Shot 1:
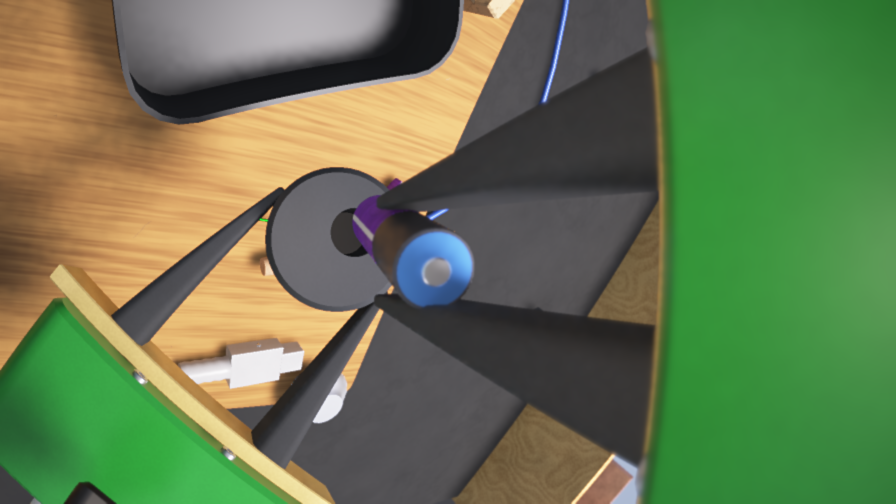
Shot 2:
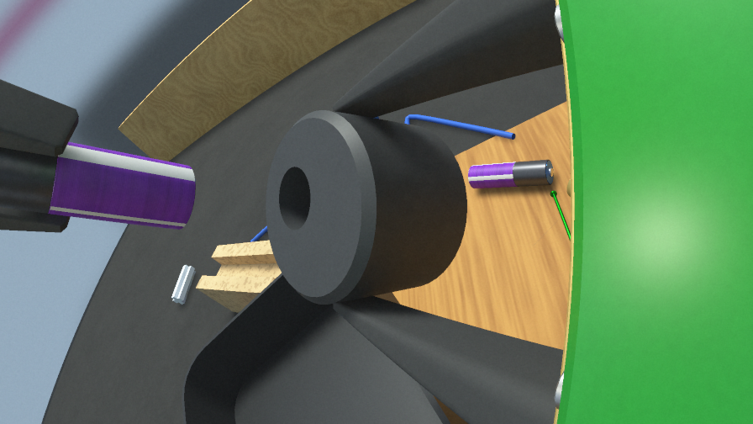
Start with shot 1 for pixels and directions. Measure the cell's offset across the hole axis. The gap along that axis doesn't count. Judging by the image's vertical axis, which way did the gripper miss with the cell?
Up
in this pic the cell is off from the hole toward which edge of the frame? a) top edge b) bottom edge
a
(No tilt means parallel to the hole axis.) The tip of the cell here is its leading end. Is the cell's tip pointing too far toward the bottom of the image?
No
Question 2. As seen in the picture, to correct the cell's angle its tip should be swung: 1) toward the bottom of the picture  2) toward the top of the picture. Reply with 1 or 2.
1
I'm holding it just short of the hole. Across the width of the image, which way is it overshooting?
To the right.
